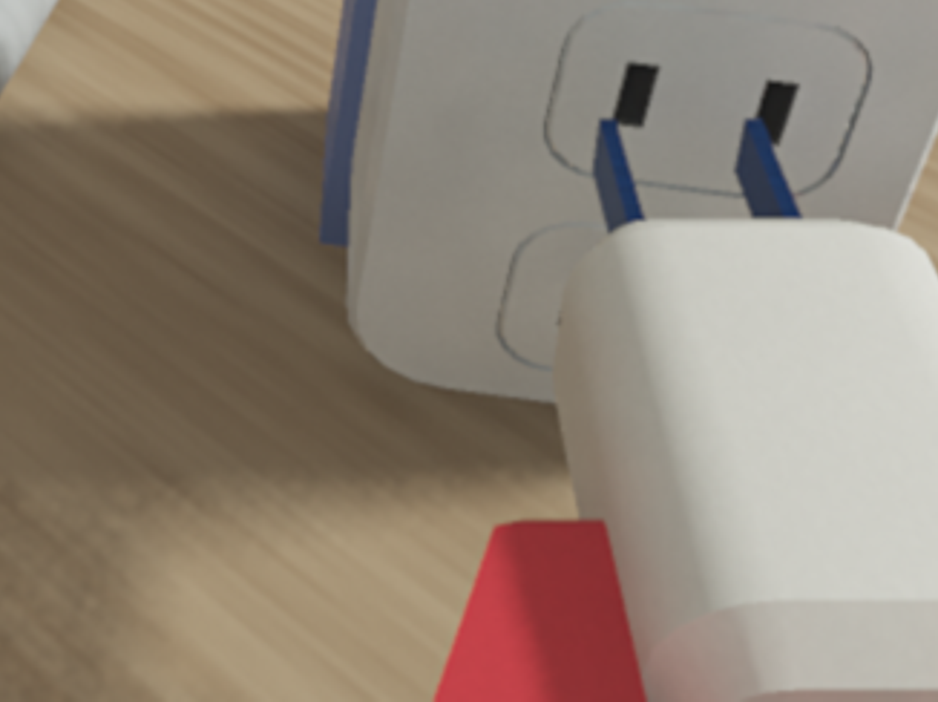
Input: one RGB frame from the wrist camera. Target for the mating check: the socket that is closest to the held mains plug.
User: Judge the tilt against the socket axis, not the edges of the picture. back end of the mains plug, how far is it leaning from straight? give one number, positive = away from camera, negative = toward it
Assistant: +1.8°

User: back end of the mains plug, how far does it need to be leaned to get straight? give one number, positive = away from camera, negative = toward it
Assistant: -1.8°

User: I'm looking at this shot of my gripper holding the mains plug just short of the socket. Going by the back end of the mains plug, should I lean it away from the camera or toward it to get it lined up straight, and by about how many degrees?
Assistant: Toward the camera, 1.8°

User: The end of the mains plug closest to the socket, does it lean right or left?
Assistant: It leans left.

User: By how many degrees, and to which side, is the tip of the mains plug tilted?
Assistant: 4.3° to the left

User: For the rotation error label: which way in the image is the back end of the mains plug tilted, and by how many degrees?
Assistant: Right, 4.3°

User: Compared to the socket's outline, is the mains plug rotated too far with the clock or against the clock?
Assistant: against

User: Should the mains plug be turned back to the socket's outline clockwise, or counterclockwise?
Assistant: clockwise

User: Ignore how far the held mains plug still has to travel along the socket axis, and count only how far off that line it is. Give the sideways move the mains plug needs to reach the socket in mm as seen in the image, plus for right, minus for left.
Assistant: +3 mm

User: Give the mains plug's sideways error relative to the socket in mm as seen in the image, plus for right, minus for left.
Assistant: -3 mm

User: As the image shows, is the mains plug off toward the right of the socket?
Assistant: No

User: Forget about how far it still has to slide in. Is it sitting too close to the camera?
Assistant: Yes

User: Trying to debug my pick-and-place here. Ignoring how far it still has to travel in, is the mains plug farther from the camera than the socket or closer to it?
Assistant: Closer

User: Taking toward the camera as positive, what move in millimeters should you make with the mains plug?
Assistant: -2 mm
